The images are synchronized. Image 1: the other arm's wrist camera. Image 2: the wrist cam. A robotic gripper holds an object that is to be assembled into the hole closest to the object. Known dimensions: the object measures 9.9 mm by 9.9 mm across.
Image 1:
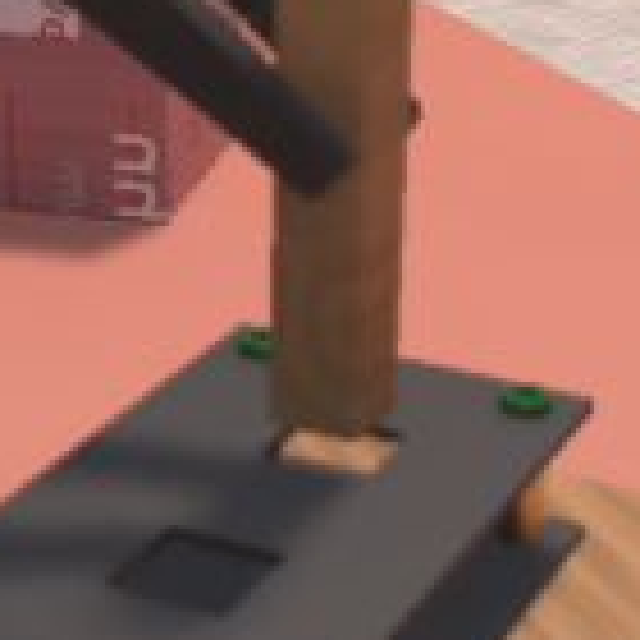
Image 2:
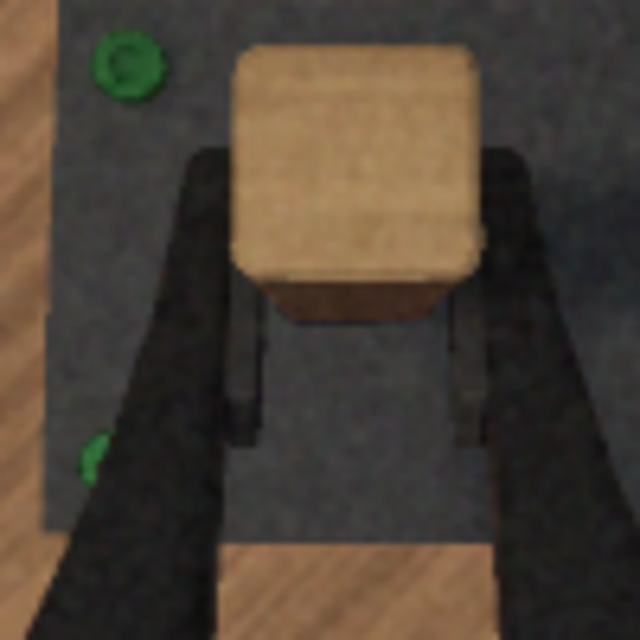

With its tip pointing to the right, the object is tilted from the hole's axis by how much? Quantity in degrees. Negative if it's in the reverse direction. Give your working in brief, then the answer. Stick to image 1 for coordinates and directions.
Tip at (332, 415)
30 mm back along its center line: (341, 116)
If it were straight, that would be at (338, 115)
The difference has a component of 2.8 px to the right
At about 10.99 px/mm, that's 2.8 / 10.99 = 0.3 mm
Its tail end leans asin(0.3 / 30) = 1° that way, so its tip points to the left
So: -1

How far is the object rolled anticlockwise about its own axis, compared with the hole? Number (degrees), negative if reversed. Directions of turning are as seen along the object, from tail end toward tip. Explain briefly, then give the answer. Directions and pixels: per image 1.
Across its tip, its midline runs from (289, 405) to (374, 425)
Matched to the hole, that would run from (289, 405) to (374, 425)
So it's rolled about 0°
So: 0
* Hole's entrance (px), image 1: (334, 443)
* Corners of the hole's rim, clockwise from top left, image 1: (255, 454), (307, 409), (411, 433), (362, 480)
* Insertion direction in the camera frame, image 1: [-0.02, 0.92, 0.38]
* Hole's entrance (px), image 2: (357, 251)
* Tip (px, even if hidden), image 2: (356, 253)
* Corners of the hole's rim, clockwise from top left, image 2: (277, 175), (436, 175), (437, 327), (276, 327)
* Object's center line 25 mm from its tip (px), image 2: (356, 227)
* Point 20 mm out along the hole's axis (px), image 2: (356, 234)
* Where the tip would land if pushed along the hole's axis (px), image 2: (356, 255)
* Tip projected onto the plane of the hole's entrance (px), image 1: (331, 443)
